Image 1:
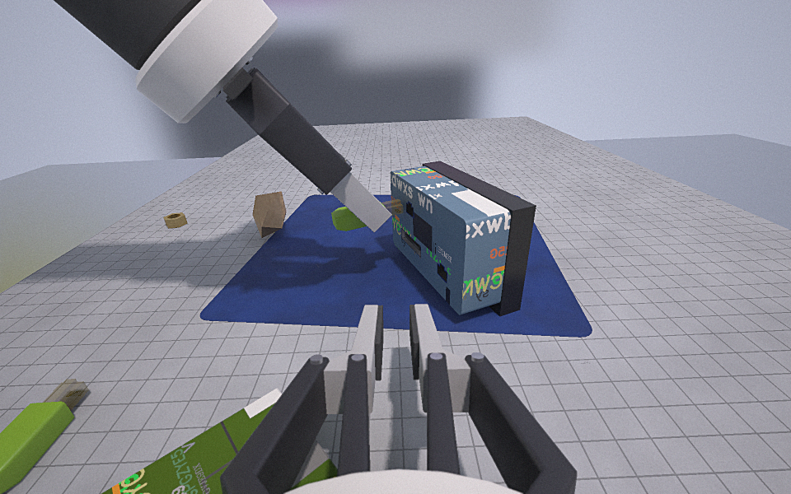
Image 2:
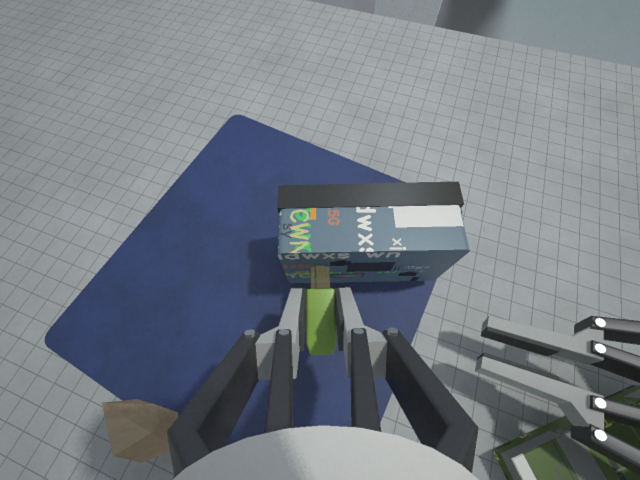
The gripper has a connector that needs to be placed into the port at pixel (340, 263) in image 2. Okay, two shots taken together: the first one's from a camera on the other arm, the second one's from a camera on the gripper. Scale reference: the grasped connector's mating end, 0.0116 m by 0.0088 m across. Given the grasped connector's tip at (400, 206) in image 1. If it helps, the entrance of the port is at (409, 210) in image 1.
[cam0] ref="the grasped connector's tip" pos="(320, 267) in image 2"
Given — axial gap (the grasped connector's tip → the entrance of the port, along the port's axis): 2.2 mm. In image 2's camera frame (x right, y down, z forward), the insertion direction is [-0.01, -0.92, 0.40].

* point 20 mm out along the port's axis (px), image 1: (384, 215)
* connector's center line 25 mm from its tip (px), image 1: (369, 213)
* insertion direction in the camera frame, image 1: [0.92, -0.21, 0.32]
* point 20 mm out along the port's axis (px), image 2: (341, 294)
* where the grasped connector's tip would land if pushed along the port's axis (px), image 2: (320, 264)
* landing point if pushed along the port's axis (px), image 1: (402, 206)
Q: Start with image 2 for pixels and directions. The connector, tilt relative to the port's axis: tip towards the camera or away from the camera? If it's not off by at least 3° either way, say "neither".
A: neither
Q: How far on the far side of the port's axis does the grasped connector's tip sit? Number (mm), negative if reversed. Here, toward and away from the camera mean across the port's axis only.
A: +1.0
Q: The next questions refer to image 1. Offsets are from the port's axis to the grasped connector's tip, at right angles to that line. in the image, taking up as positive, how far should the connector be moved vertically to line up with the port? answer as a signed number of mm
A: -4.1 mm
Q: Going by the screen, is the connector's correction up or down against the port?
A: The correction is down on the screen.
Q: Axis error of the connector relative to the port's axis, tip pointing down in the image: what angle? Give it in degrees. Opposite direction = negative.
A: -2
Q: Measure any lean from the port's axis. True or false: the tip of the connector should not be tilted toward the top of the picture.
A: True
